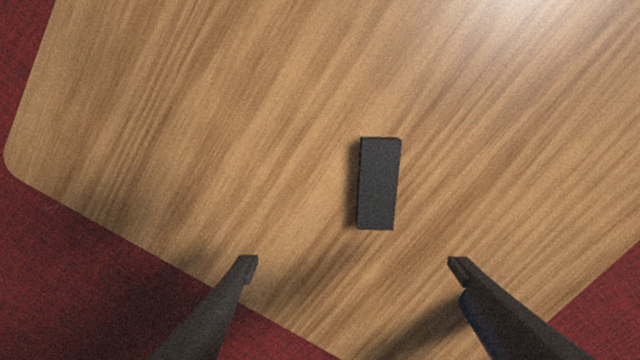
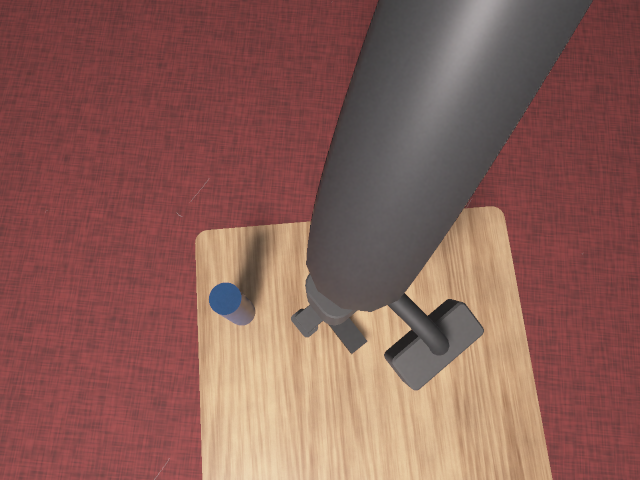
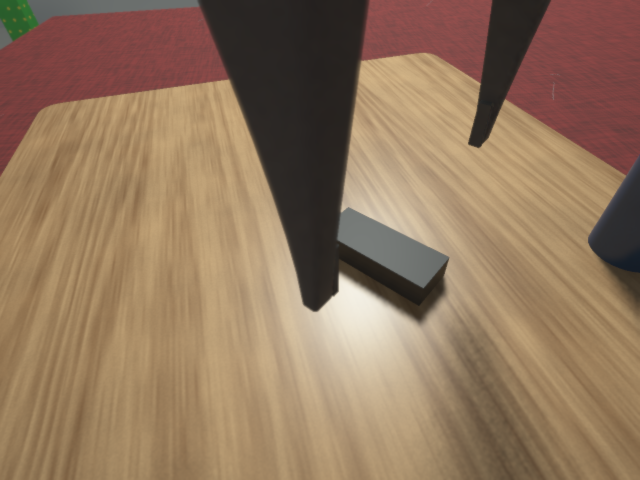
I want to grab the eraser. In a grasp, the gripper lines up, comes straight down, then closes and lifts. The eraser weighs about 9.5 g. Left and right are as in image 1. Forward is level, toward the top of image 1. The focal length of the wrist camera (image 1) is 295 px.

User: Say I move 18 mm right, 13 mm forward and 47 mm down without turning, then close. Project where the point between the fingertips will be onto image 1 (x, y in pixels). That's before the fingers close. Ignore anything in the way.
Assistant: (378, 194)

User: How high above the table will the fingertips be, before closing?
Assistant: 5 mm

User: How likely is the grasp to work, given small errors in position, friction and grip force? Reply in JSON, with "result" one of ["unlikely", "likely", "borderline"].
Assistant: {"result": "likely"}

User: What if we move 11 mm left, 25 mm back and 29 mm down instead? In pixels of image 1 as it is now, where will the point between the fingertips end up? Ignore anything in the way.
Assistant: (327, 269)

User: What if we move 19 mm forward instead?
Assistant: (353, 219)

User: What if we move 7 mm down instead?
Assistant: (350, 250)

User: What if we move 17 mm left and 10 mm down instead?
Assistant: (312, 247)

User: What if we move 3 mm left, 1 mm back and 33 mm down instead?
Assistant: (341, 227)

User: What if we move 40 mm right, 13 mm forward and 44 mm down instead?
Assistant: (419, 197)
